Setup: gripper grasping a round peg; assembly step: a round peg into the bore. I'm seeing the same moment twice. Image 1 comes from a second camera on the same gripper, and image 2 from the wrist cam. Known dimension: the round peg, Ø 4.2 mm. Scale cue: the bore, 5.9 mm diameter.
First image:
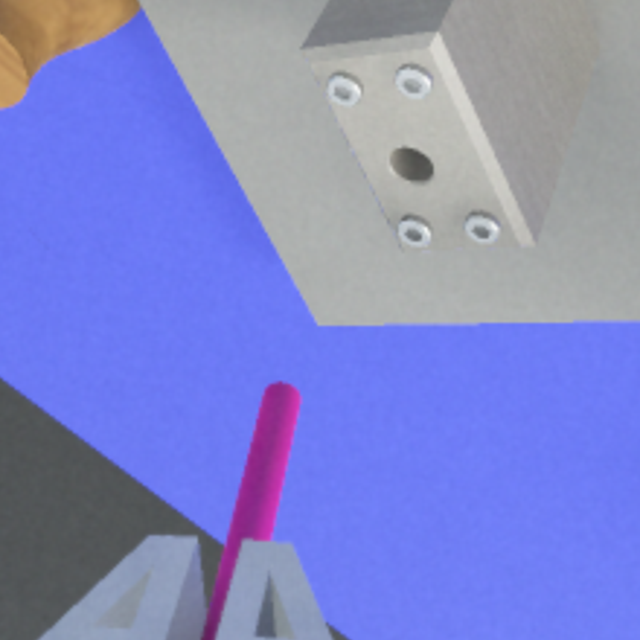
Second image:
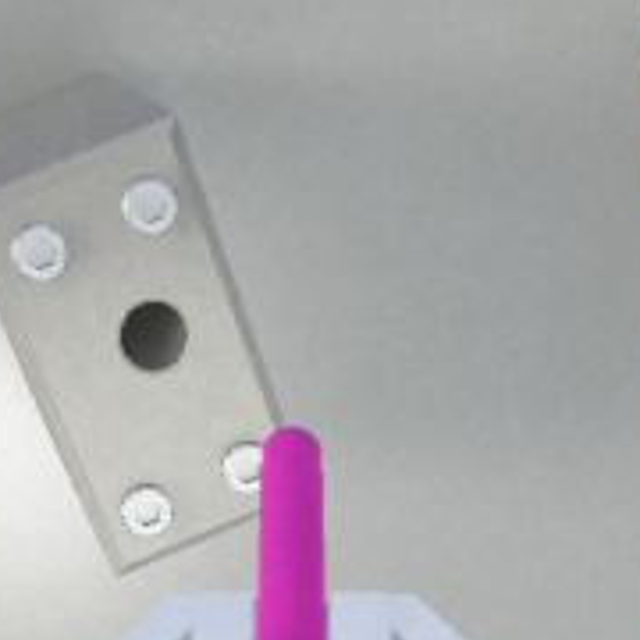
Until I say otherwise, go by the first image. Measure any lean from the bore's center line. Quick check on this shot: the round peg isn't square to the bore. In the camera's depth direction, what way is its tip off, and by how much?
Away from the camera, 17.0°
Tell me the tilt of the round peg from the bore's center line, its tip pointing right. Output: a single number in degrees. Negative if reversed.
-8.2
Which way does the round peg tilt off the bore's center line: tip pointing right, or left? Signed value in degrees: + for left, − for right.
8.2
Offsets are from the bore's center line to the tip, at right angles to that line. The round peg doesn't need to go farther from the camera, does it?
No, it doesn't.
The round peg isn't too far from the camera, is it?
Yes, it is.
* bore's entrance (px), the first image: (410, 166)
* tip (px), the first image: (282, 397)
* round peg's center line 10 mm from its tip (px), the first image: (266, 464)
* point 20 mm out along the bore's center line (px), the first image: (358, 283)
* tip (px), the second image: (291, 454)
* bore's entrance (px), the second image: (155, 337)
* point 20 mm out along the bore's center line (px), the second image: (201, 394)
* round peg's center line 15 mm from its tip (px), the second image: (291, 574)
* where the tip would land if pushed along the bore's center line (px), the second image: (186, 335)
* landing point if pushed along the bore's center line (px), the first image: (390, 163)
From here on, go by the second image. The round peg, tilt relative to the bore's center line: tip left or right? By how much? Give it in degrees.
13.7 degrees right
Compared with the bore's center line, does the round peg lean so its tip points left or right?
right
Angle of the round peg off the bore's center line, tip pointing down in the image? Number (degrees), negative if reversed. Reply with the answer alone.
-12.7
